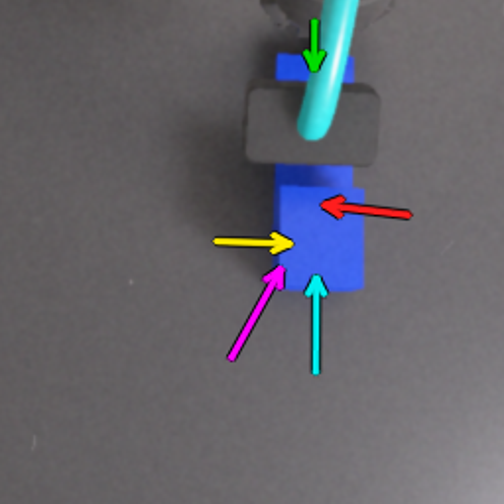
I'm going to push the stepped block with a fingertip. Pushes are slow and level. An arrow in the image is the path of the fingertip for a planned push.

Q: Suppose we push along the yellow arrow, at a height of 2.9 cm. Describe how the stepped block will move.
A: It slides, and turns counterclockwise by about 15° (seen from above).
